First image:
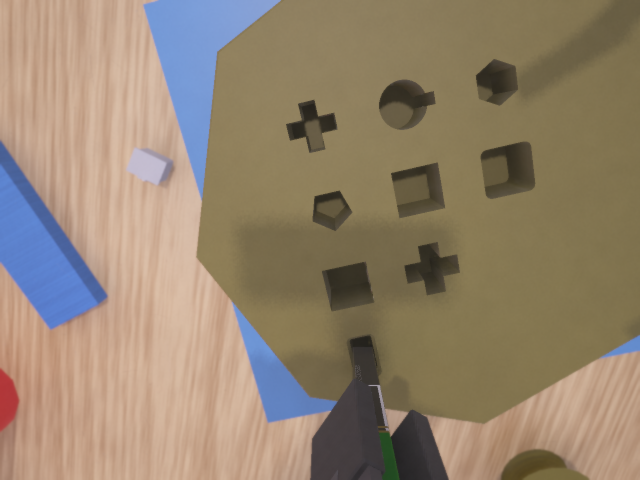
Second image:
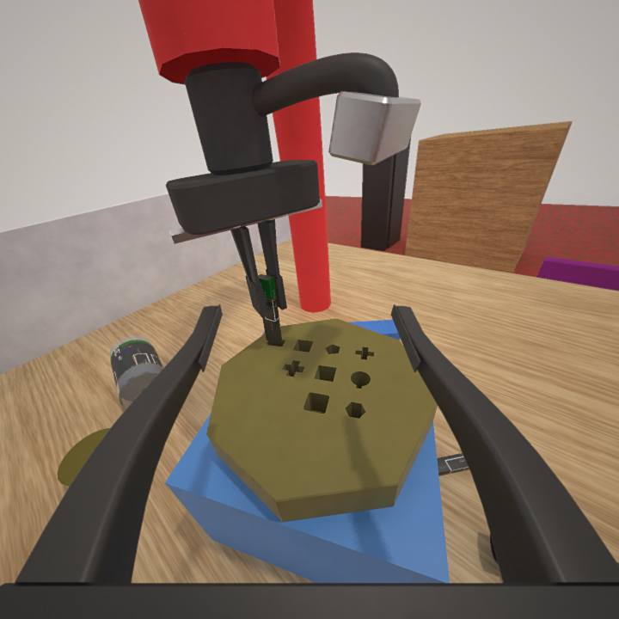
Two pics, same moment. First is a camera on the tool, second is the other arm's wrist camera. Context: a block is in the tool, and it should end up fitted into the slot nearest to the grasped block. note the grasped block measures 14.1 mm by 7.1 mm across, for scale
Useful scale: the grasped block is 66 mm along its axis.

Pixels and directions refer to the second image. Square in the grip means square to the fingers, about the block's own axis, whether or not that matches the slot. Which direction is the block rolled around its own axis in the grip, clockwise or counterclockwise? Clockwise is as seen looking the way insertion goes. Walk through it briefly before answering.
Across its tip, its midline runs from (267, 337) to (280, 341)
Square in the fingers, that would run from (271, 335) to (277, 343)
So it's rolled about 32° counterclockwise
So: Counterclockwise
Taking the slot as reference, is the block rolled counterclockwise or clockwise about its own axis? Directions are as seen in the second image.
Clockwise
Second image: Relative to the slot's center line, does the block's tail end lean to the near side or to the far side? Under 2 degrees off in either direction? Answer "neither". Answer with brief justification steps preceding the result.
If it were straight, the block would be seen about 52° from end-on
It's seen about 51° from end-on
Its tail end leans 52 - 51 = 1° to the near side, so its tip points to the far side
So: neither
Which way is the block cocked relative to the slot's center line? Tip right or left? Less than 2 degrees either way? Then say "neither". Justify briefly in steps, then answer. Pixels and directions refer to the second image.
Tip at (274, 339)
50 mm back along its center line: (267, 294)
If it were straight, that would be at (264, 294)
The difference has a component of 2.7 px right
At about 1.19 px/mm, that's 2.7 / 1.19 = 2.3 mm
Its tail end leans asin(2.3 / 50) = 3° that way, so its tip points left
So: Left
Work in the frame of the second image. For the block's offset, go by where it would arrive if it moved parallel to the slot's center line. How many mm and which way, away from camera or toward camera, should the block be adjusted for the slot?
2.1 mm toward the camera.
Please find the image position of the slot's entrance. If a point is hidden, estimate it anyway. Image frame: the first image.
(364, 357)
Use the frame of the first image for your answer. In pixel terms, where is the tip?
(362, 365)
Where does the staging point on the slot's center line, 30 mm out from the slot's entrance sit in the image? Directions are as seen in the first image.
(373, 408)
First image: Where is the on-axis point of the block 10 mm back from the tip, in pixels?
(364, 379)
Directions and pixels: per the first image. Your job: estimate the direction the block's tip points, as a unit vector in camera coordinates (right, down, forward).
[0.03, -0.20, 0.98]
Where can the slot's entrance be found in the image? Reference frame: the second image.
(275, 342)
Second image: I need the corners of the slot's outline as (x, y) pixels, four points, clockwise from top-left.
(270, 338), (284, 340), (281, 345), (267, 344)
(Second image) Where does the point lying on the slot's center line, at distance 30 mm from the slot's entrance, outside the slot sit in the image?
(270, 316)
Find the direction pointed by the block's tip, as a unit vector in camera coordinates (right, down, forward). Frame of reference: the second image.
[0.07, 0.82, 0.57]
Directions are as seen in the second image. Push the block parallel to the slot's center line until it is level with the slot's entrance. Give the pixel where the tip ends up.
(274, 341)
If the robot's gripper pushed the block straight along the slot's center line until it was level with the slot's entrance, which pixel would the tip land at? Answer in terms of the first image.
(362, 362)
